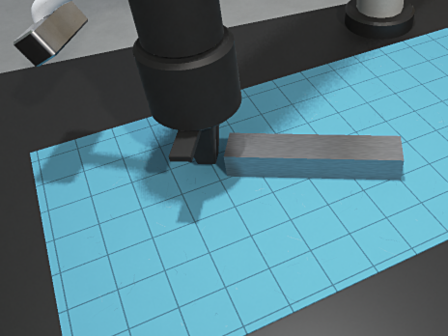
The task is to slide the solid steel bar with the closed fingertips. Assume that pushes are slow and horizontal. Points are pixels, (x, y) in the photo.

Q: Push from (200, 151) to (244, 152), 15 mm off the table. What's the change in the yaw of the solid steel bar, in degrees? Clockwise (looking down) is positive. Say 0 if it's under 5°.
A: 0
